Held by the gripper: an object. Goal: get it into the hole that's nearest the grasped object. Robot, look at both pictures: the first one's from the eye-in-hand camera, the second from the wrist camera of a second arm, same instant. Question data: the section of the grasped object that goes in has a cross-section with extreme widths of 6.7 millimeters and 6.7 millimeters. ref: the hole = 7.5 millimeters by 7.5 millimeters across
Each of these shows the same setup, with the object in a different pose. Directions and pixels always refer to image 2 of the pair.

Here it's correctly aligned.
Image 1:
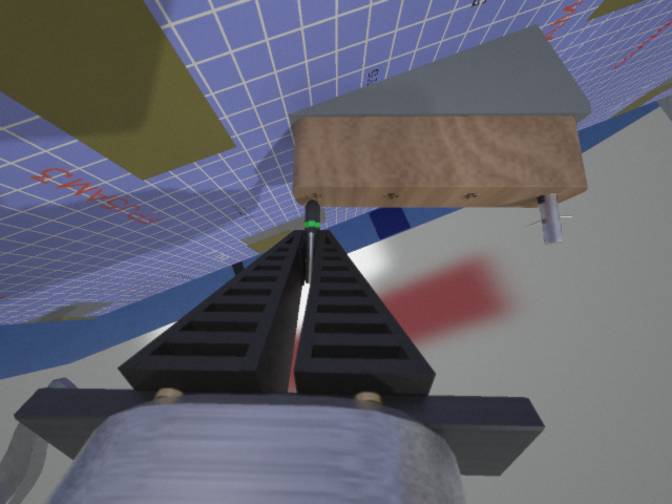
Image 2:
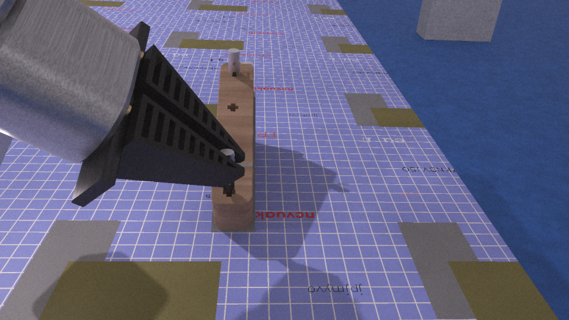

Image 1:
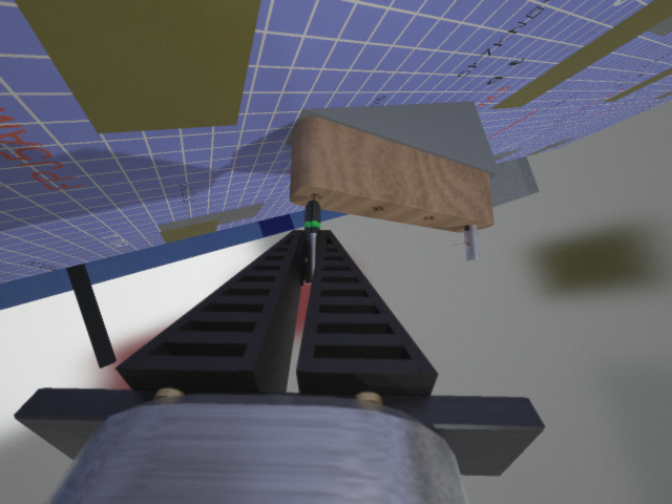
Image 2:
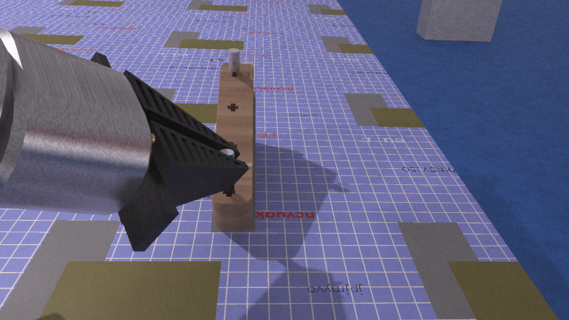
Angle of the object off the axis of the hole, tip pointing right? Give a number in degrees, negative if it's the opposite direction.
0

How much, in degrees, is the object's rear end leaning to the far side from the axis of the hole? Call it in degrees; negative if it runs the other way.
0

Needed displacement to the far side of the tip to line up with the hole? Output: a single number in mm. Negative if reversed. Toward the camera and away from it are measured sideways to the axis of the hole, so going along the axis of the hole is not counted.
0.1

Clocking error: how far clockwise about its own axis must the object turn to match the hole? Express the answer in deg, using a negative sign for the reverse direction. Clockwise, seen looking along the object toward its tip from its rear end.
0
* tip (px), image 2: (228, 189)
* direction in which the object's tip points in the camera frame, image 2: [-0.06, 0.59, 0.80]

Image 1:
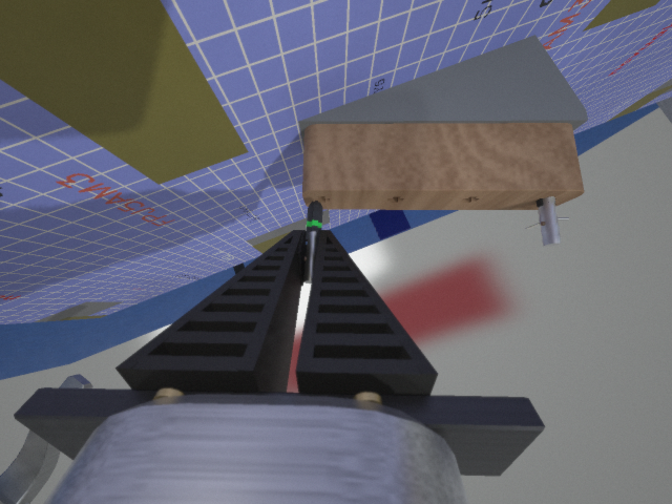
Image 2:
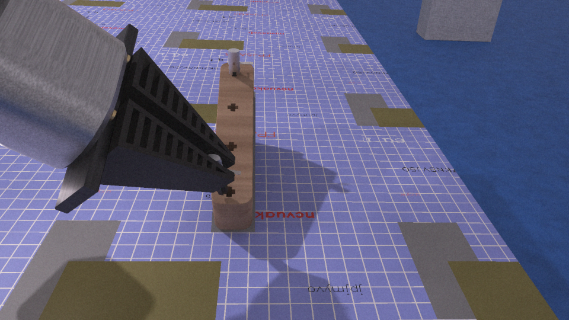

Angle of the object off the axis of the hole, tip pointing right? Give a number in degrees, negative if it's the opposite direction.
6

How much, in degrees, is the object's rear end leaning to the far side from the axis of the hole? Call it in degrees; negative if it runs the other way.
-2

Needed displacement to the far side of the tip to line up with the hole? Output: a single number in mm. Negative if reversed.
2.1

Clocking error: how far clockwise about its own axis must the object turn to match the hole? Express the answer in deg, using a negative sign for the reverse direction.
-13
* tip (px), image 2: (222, 192)
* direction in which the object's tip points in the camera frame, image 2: [0.03, 0.56, 0.83]

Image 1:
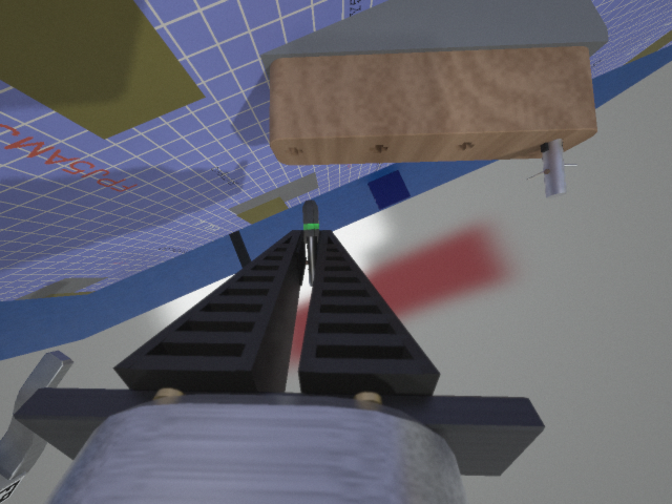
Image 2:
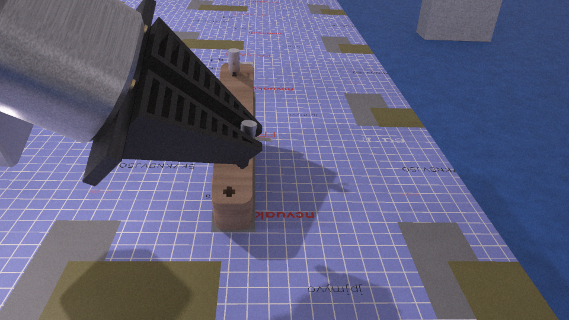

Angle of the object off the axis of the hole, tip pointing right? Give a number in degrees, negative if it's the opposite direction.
-7

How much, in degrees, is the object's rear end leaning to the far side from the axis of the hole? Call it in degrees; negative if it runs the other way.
1

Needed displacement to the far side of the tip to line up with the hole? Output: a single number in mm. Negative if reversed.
-5.2

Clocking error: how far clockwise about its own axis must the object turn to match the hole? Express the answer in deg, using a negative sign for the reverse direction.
0
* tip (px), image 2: (241, 166)
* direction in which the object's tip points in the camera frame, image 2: [-0.18, 0.61, 0.77]
